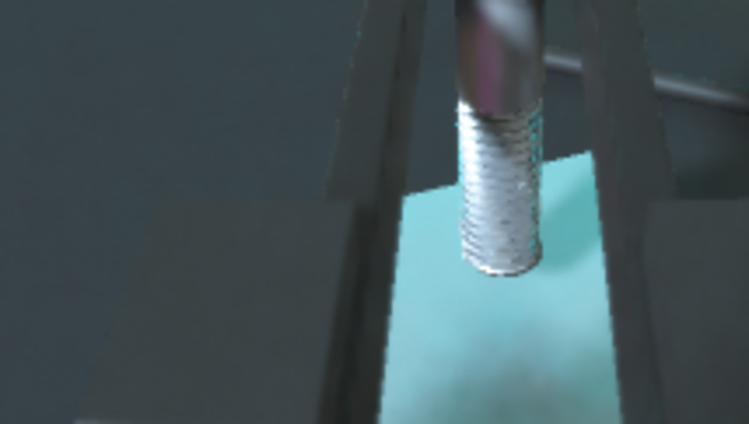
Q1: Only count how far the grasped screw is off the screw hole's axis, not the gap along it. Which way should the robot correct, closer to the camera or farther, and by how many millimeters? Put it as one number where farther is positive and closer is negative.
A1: +10.3 mm
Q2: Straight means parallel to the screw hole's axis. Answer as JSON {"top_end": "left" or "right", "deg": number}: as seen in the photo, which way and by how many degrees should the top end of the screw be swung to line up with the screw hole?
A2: {"top_end": "left", "deg": 2}
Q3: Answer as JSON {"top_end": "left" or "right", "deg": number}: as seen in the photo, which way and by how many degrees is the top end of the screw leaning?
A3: {"top_end": "right", "deg": 2}
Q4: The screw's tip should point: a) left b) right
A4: b
